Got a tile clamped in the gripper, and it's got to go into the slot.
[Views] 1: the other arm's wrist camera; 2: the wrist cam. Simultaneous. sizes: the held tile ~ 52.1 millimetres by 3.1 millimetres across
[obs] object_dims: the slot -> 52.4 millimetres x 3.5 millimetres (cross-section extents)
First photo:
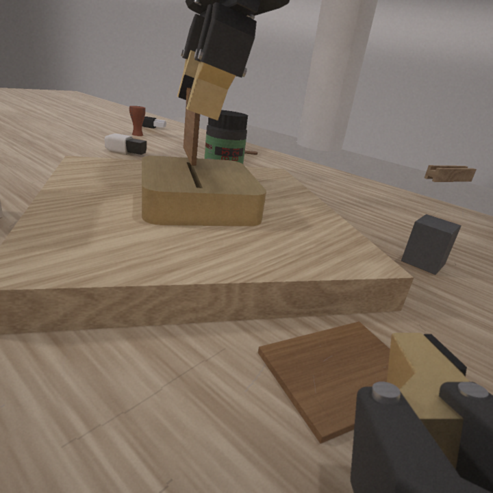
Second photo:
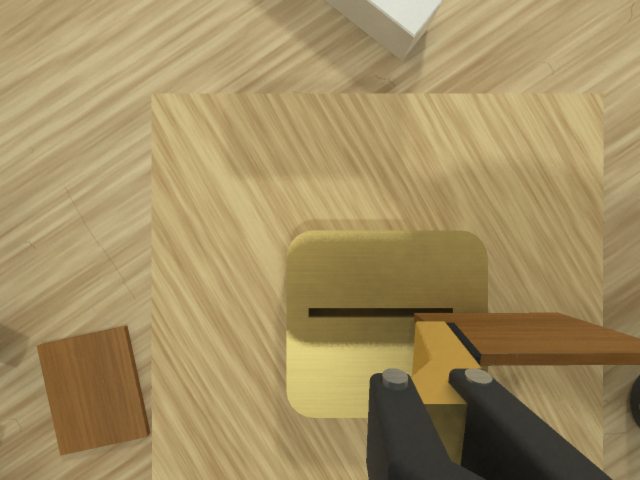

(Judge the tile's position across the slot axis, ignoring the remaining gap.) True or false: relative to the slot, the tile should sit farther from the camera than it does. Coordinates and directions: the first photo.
False

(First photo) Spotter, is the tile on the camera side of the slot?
No

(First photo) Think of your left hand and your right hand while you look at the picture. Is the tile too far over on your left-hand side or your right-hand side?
It's too far over on the left-hand side.

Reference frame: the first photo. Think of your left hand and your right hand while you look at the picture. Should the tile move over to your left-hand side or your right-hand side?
It should move over to the right-hand side.

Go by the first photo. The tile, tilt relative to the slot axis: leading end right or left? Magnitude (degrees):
1 degree left

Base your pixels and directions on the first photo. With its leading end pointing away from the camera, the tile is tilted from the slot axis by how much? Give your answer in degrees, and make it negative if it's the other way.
-1

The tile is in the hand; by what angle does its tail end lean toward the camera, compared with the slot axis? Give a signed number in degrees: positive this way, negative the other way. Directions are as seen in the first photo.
-1

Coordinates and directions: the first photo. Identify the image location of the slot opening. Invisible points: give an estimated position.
(193, 173)

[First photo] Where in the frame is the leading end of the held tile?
(189, 156)

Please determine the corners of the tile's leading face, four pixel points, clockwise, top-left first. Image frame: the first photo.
(183, 147), (187, 148), (196, 165), (191, 165)

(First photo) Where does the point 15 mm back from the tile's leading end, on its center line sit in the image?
(190, 133)

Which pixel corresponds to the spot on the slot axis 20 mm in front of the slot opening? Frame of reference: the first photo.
(195, 140)

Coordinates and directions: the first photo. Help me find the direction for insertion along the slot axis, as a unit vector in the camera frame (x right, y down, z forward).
[-0.12, 0.89, 0.44]

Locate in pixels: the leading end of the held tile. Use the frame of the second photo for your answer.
(486, 317)

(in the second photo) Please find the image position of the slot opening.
(380, 312)

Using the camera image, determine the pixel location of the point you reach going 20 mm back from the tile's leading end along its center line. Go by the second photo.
(520, 333)

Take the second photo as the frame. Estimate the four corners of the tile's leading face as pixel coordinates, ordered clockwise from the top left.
(413, 313), (558, 312), (557, 321), (413, 321)

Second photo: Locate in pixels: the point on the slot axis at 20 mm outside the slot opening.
(393, 326)

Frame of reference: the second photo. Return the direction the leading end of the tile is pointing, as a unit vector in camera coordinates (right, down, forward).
[-0.02, -0.02, 1.00]

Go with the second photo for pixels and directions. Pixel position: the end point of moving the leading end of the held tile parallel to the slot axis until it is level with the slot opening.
(484, 316)

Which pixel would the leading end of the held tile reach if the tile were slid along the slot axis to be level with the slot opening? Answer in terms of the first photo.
(188, 158)
